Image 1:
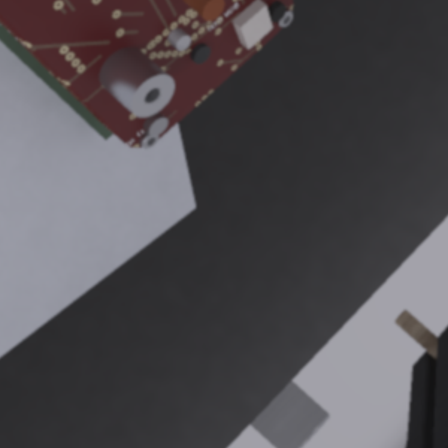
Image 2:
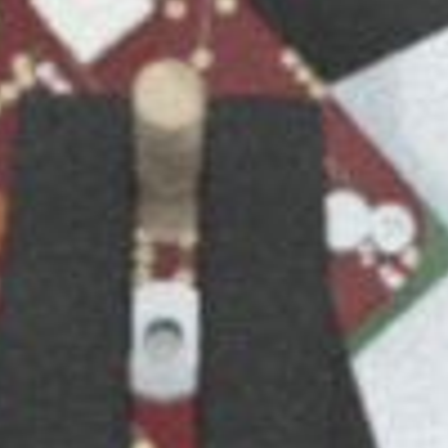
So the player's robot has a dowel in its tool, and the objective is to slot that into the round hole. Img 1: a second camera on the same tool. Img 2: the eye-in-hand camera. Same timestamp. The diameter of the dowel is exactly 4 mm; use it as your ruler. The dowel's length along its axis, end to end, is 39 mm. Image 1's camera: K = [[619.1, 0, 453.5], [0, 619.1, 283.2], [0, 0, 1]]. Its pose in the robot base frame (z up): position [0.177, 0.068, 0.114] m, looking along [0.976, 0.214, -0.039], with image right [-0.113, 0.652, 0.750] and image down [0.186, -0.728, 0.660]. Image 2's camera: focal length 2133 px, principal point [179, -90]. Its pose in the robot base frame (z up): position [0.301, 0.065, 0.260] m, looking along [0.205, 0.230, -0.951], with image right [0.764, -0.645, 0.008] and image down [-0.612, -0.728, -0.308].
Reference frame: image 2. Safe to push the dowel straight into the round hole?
Yes. It's lined up and straight, so slide it straight in.
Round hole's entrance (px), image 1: [153, 96]
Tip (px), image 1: [399, 315]
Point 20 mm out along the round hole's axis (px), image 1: [215, 151]
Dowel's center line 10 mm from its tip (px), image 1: [432, 344]
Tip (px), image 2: [166, 215]
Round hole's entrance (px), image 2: [163, 338]
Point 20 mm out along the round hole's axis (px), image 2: [163, 315]
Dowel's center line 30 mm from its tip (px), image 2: [168, 127]
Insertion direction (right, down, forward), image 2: [-0.01, 0.31, 0.95]
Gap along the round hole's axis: 77.6 mm
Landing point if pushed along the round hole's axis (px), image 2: [164, 338]
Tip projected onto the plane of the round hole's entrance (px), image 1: [153, 96]
